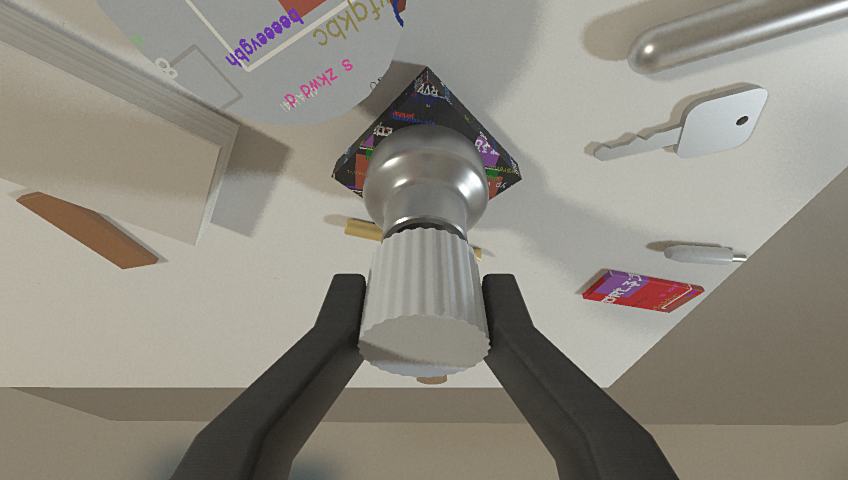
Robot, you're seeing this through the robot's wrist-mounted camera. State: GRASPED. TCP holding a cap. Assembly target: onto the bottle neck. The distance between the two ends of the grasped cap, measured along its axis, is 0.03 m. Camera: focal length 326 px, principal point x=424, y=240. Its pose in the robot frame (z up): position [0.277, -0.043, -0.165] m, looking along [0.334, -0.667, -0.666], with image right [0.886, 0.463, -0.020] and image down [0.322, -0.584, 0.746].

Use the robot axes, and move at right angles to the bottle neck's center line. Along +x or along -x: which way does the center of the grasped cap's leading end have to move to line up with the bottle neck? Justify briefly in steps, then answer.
Move right ≈ 0.0 mm, along [0.89, 0.45, 0.00]
Move farther from the camera ≈ -1.3 mm, along [0.45, -0.89, 0.00]
x: 0.0 × 0.89 + -1.3 × 0.45 = -0.6 mm
Answer: -x
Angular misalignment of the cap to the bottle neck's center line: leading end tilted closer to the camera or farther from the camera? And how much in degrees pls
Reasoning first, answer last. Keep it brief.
If it were straight, the cap would be seen about 53° from end-on
It's seen about 49° from end-on
Its rear end leans 53 - 49 = 4° closer to the camera, so its leading end points farther from the camera
Answer: Farther, 4°
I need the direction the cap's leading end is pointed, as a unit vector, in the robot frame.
[0.01, -0.07, -1.00]
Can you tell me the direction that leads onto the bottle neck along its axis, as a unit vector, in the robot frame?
[0.00, 0.00, -1.00]
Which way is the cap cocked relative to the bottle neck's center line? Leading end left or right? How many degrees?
Left, 1°
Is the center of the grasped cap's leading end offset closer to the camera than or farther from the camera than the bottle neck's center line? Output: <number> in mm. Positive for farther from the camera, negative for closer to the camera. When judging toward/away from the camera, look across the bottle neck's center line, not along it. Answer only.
1.3
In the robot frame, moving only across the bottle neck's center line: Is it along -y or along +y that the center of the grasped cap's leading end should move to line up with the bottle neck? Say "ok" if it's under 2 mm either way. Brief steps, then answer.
Move right ≈ 0.0 mm, along [0.89, 0.45, 0.00]
Move farther from the camera ≈ -1.3 mm, along [0.45, -0.89, 0.00]
y: 0.0 × 0.45 + -1.3 × -0.89 = 1.2 mm
Answer: ok
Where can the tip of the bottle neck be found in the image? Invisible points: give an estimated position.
x=424, y=247
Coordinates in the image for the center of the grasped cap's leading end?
x=424, y=266
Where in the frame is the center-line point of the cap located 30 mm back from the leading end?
x=424, y=349
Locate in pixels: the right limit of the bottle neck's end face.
x=466, y=248
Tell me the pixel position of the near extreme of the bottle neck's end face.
x=425, y=217
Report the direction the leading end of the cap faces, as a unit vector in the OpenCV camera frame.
[0.00, -0.70, 0.71]
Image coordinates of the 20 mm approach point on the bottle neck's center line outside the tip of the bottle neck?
x=423, y=296
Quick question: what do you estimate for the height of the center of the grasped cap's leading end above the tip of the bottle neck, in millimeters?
7.6 mm
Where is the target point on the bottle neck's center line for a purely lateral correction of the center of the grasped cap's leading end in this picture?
x=424, y=264
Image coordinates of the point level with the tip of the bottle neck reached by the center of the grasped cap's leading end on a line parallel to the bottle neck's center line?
x=424, y=249
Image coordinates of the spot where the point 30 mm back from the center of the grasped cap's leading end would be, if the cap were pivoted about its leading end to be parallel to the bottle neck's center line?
x=421, y=352
